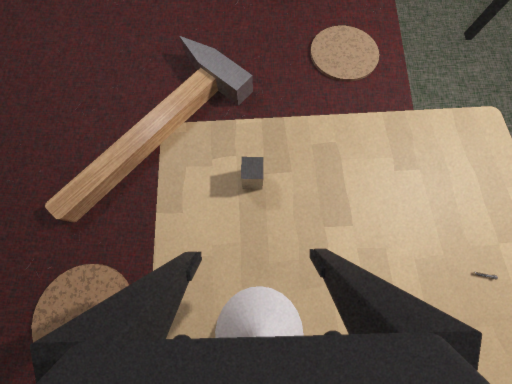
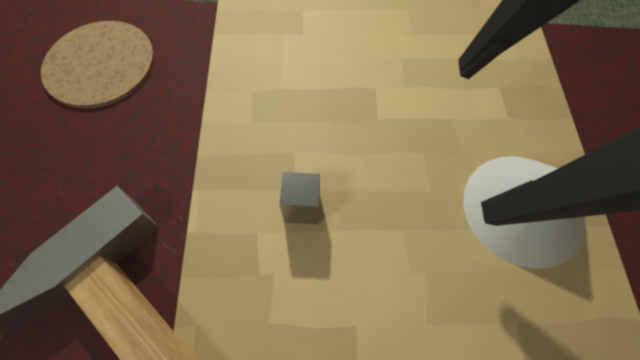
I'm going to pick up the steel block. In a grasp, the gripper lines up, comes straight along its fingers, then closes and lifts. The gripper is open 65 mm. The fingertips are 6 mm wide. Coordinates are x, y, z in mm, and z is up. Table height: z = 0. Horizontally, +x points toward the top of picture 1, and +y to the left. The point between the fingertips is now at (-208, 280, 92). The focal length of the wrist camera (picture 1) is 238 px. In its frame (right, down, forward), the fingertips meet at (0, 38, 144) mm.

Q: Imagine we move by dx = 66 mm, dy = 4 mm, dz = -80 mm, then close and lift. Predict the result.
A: The fingers miss it, and close on air.

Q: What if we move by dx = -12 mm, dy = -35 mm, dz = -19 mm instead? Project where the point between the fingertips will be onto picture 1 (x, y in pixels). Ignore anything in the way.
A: (307, 273)

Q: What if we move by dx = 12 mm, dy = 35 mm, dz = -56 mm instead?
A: (214, 241)

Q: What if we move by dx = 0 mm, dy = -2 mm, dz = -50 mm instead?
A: (258, 256)

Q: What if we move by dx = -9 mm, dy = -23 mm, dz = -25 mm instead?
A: (289, 268)

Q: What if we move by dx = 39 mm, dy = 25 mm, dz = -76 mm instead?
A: (229, 215)

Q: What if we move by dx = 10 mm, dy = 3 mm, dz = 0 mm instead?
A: (251, 236)

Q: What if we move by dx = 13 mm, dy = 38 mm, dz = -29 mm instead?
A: (204, 236)

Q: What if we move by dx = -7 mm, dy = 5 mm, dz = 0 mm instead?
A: (246, 267)
